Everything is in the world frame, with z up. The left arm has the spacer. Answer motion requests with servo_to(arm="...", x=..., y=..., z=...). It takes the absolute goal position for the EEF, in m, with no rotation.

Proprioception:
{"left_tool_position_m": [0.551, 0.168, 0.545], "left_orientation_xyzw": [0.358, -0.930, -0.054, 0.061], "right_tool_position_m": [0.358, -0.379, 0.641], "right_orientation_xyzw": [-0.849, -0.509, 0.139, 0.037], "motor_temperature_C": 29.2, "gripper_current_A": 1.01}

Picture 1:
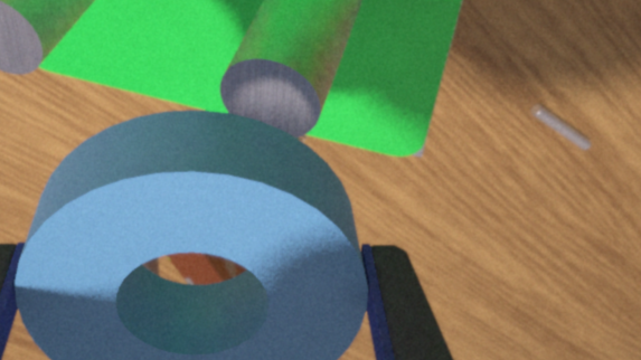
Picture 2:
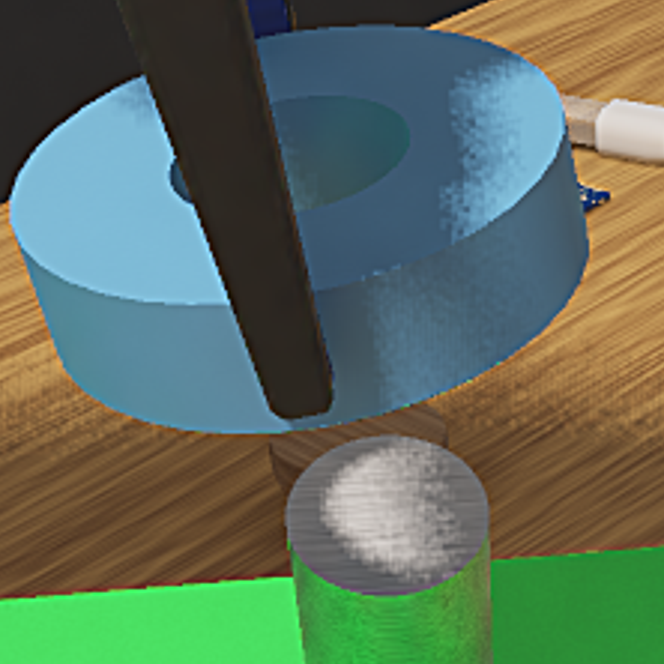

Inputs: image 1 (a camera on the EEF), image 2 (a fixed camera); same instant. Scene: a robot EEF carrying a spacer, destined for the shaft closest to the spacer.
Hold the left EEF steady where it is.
servo_to(arm="left", x=0.551, y=0.168, z=0.545)
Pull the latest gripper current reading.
1.01 A
